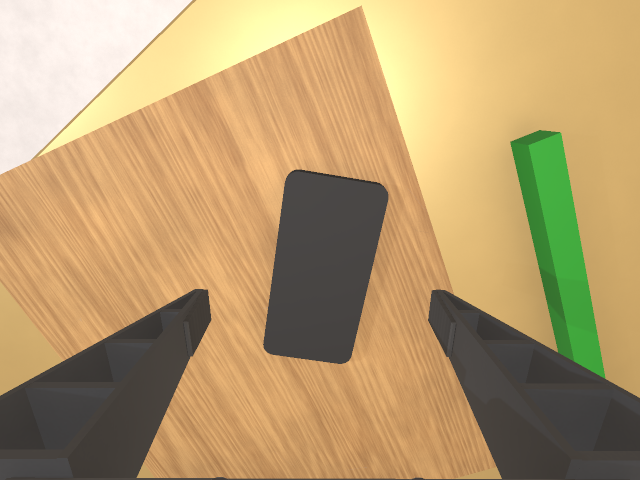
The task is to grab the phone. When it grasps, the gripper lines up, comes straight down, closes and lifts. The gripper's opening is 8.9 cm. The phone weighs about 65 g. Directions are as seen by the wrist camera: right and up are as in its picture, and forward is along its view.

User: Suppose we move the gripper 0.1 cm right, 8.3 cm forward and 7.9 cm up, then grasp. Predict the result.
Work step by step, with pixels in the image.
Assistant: Open fingertips: (250, 156) and (391, 156)
Their height above the table: 0.6 cm
Way in: clear.
Between the pads: nothing. They close 0.2 cm to the side of it.
Answer: The fingers miss it, and close on air.

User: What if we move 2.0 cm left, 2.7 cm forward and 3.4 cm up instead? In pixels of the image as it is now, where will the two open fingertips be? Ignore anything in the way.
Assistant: (185, 224) and (370, 225)

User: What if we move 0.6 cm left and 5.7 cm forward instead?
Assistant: (229, 286) and (388, 287)

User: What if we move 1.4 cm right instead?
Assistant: (243, 304) and (463, 305)

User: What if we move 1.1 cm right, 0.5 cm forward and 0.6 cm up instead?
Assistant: (239, 288) and (451, 288)

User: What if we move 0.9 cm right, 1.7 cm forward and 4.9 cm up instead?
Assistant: (241, 190) and (438, 190)

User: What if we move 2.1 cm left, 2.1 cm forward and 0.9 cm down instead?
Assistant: (177, 316) and (369, 316)

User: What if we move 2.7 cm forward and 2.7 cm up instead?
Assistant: (227, 238) and (412, 238)
